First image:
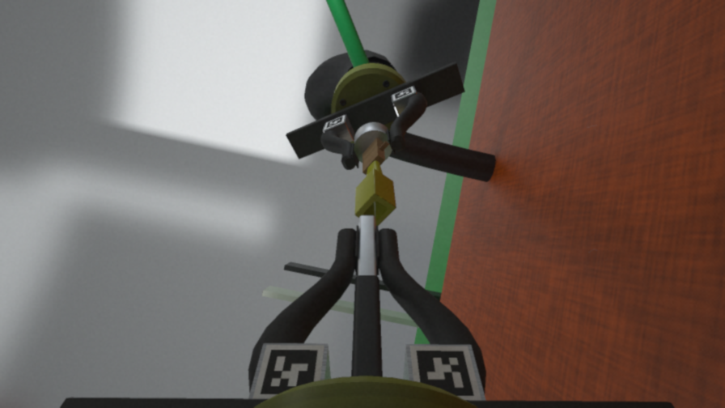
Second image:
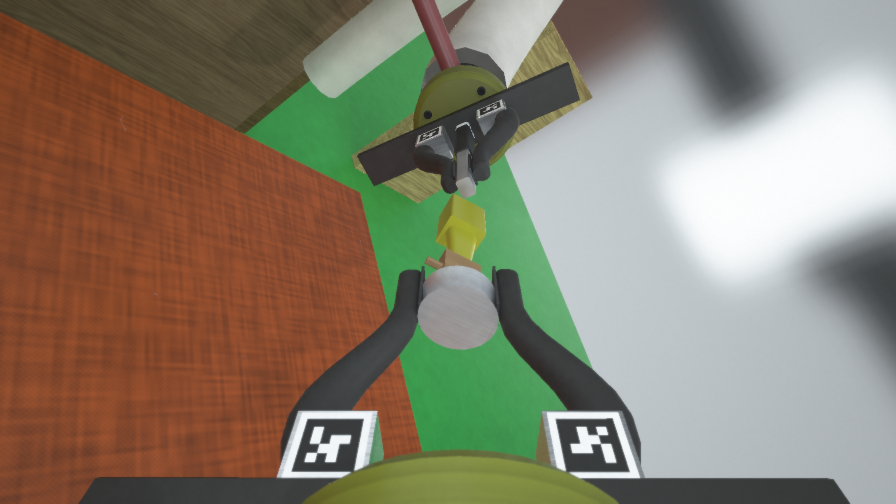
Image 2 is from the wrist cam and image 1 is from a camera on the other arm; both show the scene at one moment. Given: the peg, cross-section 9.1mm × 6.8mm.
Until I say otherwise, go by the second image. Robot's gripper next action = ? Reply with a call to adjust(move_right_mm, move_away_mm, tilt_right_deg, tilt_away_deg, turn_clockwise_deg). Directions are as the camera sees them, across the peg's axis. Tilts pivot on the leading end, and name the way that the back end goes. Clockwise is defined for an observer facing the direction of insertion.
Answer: adjust(1.9, -4.8, 1, 3, 37)

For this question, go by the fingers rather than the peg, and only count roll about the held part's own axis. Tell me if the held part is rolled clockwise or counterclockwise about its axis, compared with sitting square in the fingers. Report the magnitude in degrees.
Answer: 30 degrees clockwise
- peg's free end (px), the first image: (367, 224)
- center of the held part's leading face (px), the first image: (375, 211)
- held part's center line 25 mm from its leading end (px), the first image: (374, 182)
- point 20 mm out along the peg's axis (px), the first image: (367, 199)
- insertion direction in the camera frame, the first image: [-0.01, 0.53, -0.85]
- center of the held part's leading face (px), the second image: (461, 213)
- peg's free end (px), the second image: (465, 187)
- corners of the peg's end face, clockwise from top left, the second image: (454, 181), (469, 176), (476, 193), (463, 199)
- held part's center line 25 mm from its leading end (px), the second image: (460, 241)
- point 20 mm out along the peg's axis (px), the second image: (466, 208)
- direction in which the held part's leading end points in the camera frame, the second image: [0.03, -0.47, 0.88]
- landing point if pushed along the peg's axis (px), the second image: (461, 197)
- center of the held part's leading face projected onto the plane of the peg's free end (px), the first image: (376, 231)
